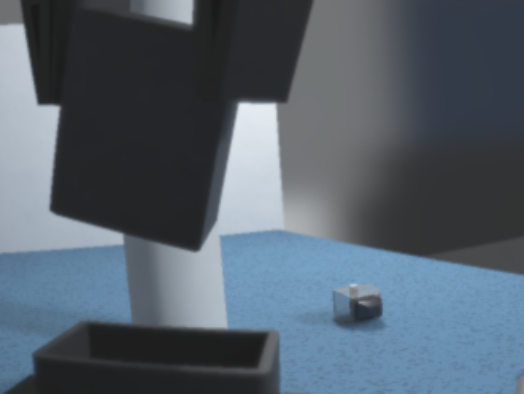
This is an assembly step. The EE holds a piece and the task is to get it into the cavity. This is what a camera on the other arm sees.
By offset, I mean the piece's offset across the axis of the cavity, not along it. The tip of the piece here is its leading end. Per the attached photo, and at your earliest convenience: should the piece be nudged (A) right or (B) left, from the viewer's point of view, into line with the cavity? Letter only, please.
A
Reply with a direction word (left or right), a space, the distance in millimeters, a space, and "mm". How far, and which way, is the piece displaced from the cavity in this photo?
left 3.3 mm
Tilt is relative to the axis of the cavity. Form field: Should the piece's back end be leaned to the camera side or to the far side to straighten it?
The back end should be leaned 17° to the far side.
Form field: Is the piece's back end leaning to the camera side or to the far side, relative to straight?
The back end leans 17° to the camera side.
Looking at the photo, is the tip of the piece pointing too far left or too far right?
It's pointing too far left.
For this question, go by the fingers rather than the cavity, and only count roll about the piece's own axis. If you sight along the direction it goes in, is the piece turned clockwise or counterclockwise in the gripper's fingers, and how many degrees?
Counterclockwise, 25 degrees
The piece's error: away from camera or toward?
Away from the camera.
